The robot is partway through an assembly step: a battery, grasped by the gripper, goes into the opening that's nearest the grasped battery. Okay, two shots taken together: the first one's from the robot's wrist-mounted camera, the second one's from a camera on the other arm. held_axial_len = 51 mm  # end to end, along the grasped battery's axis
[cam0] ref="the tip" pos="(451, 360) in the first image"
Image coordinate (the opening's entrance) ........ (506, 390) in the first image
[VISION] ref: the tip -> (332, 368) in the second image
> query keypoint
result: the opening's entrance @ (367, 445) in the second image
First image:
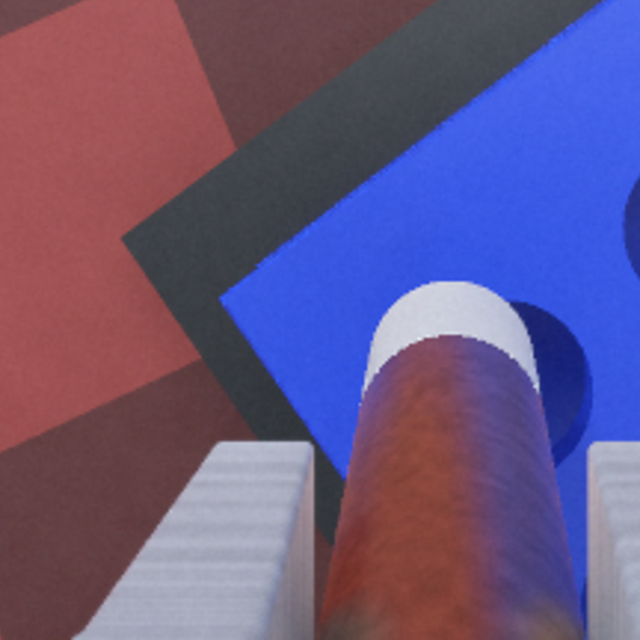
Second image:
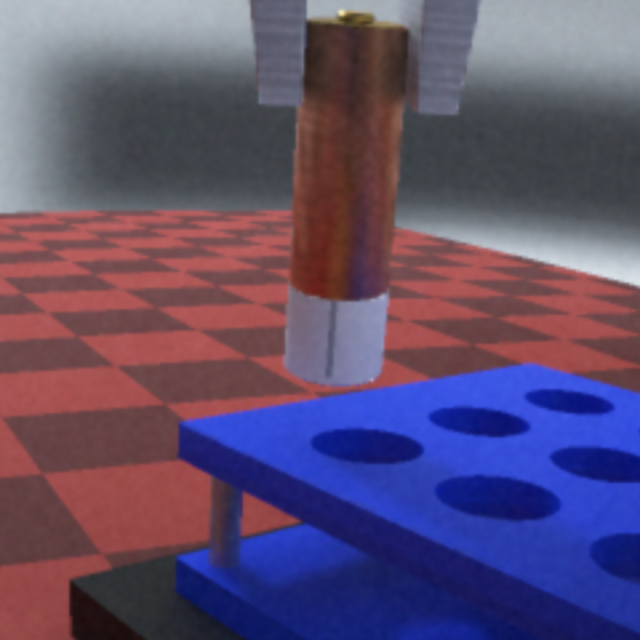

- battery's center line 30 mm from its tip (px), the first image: (451, 555)
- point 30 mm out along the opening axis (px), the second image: (382, 238)
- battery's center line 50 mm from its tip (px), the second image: (355, 21)
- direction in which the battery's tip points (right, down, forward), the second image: [-0.04, 0.90, 0.42]
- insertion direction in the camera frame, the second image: [-0.05, 0.96, 0.27]
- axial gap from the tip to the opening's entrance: 10.1 mm
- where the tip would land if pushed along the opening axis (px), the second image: (328, 433)
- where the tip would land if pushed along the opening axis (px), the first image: (450, 337)
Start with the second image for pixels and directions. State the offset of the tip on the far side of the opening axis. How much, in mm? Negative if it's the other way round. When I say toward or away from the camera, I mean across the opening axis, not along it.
4.3
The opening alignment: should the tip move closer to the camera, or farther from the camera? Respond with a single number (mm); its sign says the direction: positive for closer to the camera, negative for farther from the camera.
4.3
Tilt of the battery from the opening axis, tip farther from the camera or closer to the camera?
farther
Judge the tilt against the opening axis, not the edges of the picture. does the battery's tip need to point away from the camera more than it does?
no
